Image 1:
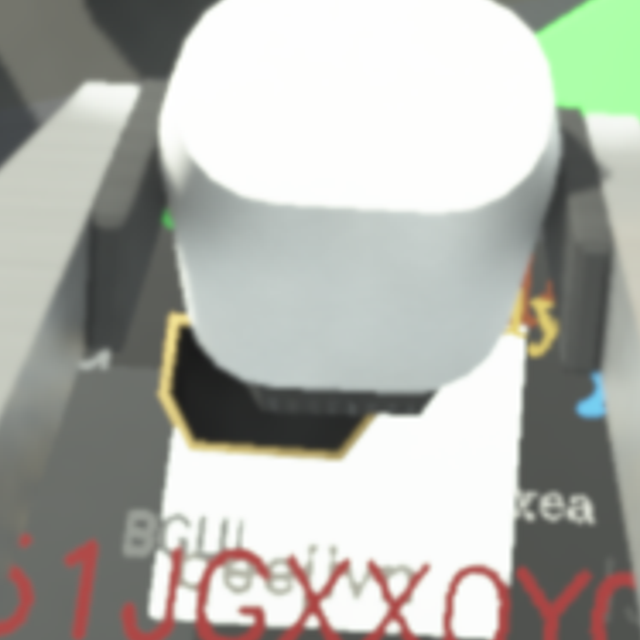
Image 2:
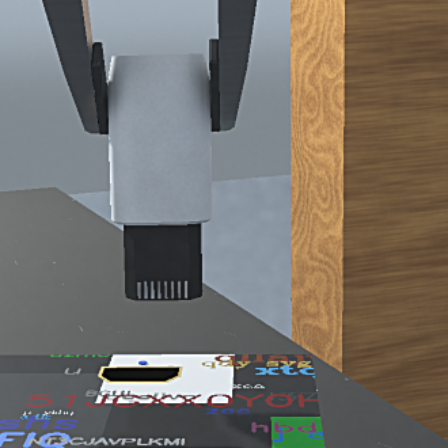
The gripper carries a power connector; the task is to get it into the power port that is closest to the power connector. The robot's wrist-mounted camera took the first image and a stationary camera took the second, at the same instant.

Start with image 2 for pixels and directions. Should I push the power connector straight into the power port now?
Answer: No. Tilt the power connector's top 4.9 degrees to the near side, pivoting on its tip. Shift the power connector 6 mm left. Then slide it straight in.
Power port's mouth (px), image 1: (273, 388)
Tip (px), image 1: (346, 353)
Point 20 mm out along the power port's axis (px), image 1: (267, 343)
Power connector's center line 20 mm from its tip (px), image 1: (352, 270)
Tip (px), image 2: (163, 296)
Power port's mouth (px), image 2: (139, 374)
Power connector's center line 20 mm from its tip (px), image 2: (161, 201)
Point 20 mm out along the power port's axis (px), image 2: (136, 284)
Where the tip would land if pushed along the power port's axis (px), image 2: (166, 374)
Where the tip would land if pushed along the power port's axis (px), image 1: (343, 391)
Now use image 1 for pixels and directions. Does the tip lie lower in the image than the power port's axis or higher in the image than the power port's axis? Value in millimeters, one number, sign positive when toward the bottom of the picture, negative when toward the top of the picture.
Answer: 0
